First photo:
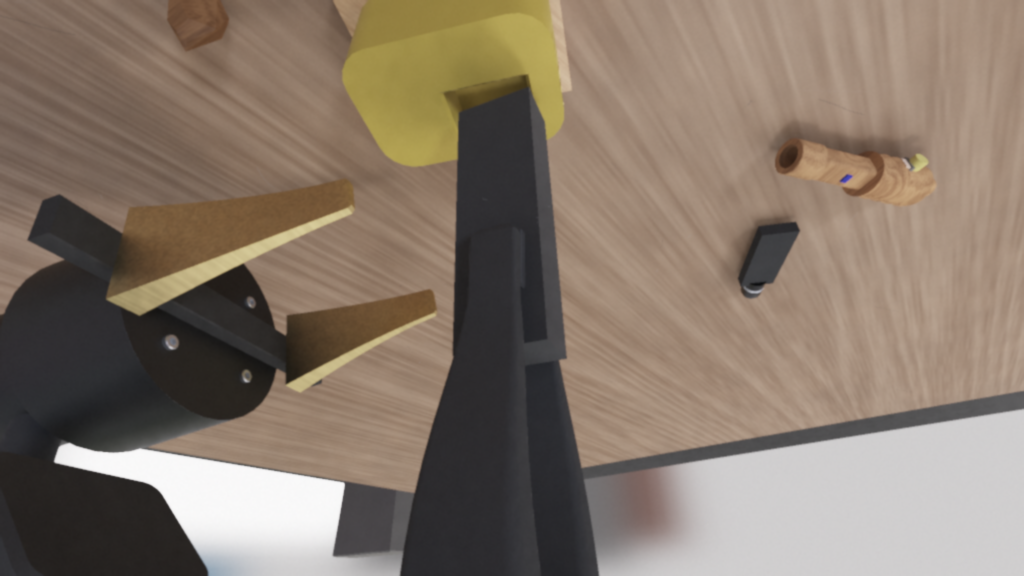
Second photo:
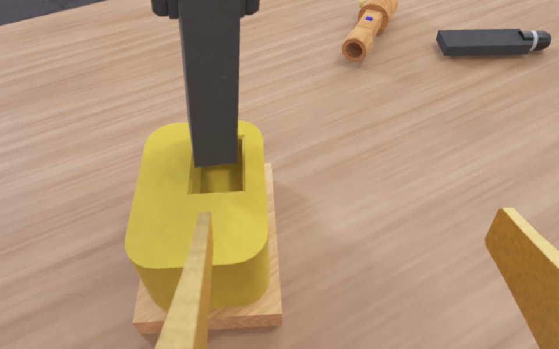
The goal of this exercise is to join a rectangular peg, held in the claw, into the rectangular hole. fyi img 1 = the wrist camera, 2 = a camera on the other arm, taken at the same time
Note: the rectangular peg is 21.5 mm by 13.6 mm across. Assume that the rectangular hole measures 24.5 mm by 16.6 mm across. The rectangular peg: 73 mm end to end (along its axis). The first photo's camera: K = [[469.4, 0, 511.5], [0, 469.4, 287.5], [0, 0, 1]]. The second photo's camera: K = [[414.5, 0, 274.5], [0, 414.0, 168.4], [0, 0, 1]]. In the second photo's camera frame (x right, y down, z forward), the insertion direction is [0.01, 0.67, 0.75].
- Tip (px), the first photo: (502, 117)
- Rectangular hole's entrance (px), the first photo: (491, 110)
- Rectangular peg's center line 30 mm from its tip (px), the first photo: (505, 200)
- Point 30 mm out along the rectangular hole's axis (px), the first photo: (490, 181)
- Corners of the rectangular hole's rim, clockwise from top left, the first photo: (443, 95), (525, 77), (535, 124), (460, 139)
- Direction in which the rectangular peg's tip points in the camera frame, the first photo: [-0.03, -0.89, 0.46]
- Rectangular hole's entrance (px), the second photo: (217, 162)
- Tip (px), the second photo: (211, 141)
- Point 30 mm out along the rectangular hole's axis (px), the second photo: (205, 91)
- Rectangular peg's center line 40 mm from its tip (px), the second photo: (207, 33)
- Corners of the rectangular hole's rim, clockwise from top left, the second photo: (195, 139), (242, 136), (242, 189), (190, 192)
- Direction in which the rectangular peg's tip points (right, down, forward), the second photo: [-0.08, 0.67, 0.74]
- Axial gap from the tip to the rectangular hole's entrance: 6.4 mm
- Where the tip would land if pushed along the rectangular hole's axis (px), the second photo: (214, 154)
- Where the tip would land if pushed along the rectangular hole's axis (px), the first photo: (502, 103)

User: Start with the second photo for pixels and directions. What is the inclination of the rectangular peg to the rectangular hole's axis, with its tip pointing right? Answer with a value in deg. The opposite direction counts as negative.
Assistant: -6

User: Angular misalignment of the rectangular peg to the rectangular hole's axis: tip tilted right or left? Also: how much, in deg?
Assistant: Left, 6 deg

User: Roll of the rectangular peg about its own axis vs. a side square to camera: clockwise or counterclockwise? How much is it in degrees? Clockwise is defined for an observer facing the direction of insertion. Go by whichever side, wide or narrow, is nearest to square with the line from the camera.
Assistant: Counterclockwise, 6 deg

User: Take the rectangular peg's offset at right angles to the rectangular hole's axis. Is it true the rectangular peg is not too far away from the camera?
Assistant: No

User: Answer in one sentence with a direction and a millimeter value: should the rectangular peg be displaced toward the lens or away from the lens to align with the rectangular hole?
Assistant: It should be displaced 4.1 mm toward the lens.

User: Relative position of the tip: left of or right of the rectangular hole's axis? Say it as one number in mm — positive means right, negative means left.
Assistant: -0.8

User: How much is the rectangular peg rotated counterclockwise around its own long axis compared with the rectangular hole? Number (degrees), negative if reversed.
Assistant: 10

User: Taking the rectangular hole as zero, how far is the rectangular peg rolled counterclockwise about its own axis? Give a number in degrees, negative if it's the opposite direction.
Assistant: 10

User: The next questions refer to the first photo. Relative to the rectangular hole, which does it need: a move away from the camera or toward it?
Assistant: away

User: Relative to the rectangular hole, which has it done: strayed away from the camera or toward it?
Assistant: toward

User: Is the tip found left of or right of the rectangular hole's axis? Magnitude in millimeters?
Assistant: Right, 3.4 mm

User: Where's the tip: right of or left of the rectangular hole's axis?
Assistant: Right

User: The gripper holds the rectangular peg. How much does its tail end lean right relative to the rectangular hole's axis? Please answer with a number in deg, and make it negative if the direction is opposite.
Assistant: 1

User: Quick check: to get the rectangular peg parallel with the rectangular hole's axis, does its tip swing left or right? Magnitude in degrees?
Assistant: Right, 1 deg
